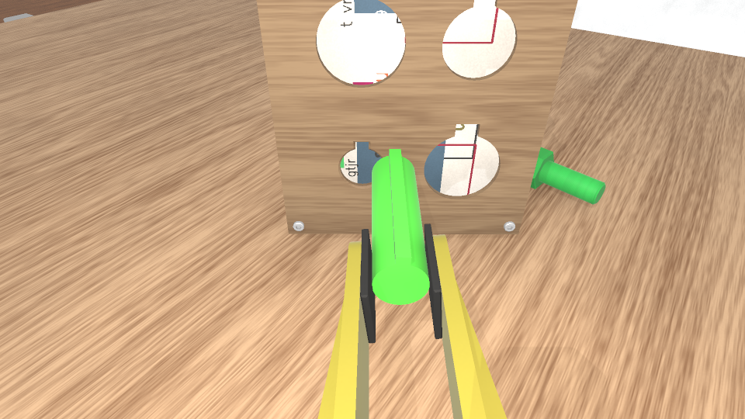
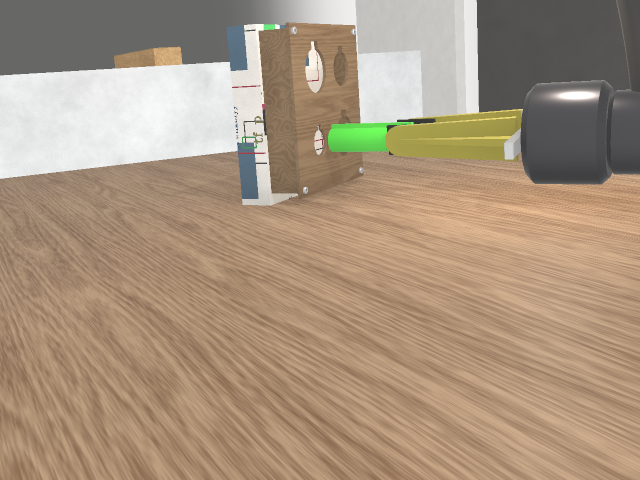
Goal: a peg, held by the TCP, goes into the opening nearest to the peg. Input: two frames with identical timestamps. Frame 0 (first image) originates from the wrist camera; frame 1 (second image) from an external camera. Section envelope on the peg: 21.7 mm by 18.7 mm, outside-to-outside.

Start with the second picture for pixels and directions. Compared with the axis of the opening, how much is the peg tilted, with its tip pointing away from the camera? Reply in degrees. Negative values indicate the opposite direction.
0
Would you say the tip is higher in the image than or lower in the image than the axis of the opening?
Higher
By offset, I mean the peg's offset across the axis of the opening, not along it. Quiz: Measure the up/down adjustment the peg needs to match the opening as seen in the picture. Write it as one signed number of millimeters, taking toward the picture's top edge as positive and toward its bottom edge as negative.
-1.5 mm
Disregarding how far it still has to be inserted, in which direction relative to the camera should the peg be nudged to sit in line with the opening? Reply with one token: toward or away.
toward
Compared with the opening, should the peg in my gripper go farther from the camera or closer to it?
It should go closer to the camera.
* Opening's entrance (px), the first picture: [362, 168]
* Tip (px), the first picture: [393, 173]
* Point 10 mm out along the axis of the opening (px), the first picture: [361, 181]
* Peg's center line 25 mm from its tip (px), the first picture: [395, 208]
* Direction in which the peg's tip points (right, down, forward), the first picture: [0.00, -0.61, 0.79]
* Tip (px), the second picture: [333, 140]
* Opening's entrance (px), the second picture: [320, 142]
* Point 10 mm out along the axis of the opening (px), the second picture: [332, 142]
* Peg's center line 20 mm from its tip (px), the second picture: [356, 139]
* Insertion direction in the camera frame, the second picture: [-0.89, -0.04, 0.46]
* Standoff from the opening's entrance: 4.3 mm
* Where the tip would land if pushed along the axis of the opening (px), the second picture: [328, 140]
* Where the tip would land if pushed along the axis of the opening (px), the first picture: [392, 168]
